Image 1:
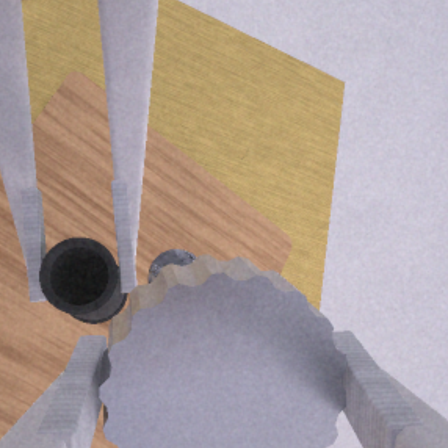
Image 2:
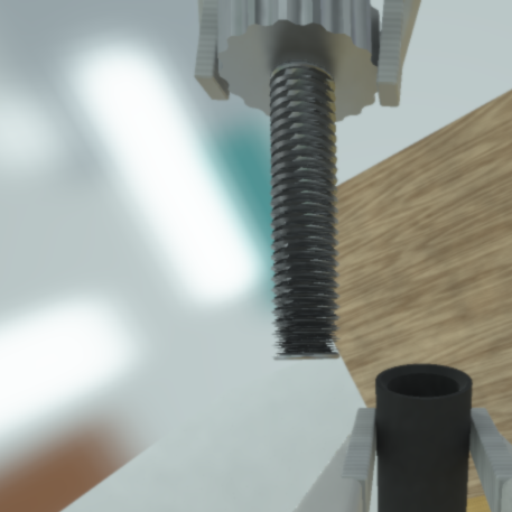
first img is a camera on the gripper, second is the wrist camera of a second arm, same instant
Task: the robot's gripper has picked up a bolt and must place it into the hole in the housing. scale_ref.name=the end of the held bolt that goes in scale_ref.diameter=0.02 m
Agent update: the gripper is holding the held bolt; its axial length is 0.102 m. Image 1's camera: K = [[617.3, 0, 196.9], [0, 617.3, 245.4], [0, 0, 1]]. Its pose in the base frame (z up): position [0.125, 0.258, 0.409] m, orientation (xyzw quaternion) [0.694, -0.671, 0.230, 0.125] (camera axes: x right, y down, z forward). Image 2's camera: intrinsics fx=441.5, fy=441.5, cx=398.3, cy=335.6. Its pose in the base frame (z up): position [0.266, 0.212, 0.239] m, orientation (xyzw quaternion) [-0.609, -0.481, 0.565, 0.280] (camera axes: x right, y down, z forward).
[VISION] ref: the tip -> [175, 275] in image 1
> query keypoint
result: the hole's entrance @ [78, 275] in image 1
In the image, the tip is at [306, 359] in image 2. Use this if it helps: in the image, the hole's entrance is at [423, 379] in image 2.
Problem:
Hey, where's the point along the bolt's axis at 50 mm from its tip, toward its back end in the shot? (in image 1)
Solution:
[193, 317]
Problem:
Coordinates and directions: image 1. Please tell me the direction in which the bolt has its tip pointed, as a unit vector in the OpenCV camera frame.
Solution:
[-0.13, -0.18, 0.98]
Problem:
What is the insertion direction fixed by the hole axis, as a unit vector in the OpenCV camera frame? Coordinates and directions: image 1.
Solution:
[-0.08, 0.15, 0.99]
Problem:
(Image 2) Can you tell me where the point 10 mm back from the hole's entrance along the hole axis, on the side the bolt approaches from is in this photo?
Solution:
[424, 345]
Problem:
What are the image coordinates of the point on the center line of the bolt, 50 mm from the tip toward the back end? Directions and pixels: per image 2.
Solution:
[304, 191]
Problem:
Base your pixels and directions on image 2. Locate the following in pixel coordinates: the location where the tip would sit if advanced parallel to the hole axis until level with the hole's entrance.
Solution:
[307, 374]
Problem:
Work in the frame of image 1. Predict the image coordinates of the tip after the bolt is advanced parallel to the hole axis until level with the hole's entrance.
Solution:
[175, 277]
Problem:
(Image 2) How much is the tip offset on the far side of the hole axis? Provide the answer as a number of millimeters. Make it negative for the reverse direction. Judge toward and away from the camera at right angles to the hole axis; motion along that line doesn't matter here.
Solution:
+6.7
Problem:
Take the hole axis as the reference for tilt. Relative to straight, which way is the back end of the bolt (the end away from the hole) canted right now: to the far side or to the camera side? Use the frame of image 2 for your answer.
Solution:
Far side
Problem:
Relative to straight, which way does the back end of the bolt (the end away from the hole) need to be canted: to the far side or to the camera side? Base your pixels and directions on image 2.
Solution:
Camera side
